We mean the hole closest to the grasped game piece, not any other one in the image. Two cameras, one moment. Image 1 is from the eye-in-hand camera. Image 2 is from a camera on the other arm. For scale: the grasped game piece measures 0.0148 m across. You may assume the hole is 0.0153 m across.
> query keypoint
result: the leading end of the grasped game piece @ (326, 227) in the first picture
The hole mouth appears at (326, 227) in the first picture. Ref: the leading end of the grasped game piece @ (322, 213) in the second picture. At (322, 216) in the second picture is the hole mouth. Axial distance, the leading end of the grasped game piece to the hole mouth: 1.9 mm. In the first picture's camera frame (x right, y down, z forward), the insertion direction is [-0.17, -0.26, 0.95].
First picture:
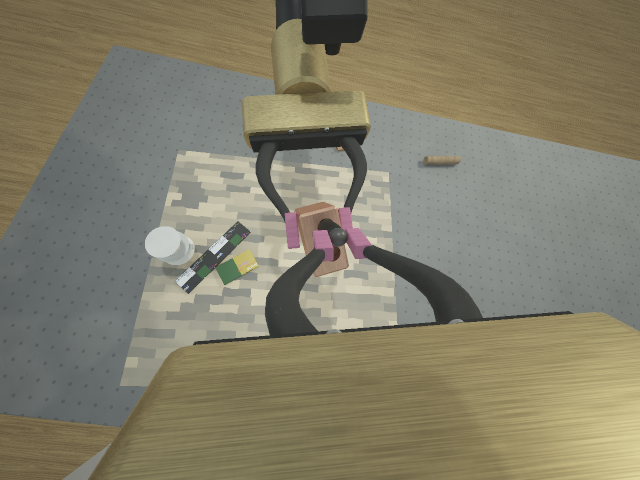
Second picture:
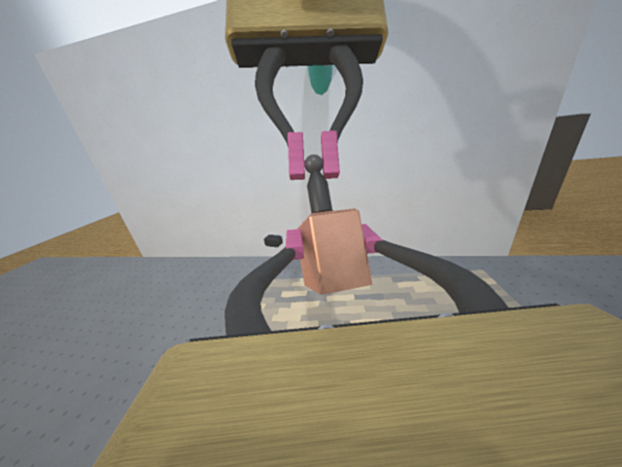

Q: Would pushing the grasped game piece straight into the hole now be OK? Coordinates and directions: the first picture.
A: Yes. It's lined up and straight, so guide it straight in.
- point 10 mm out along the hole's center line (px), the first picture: (329, 229)
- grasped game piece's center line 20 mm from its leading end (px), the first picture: (332, 232)
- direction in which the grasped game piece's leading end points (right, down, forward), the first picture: [-0.18, -0.27, 0.95]
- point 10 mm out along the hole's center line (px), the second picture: (320, 201)
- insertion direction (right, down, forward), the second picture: [0.16, 0.98, -0.07]
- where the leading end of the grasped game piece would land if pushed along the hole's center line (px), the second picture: (322, 215)
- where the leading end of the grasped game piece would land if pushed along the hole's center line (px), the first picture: (326, 227)
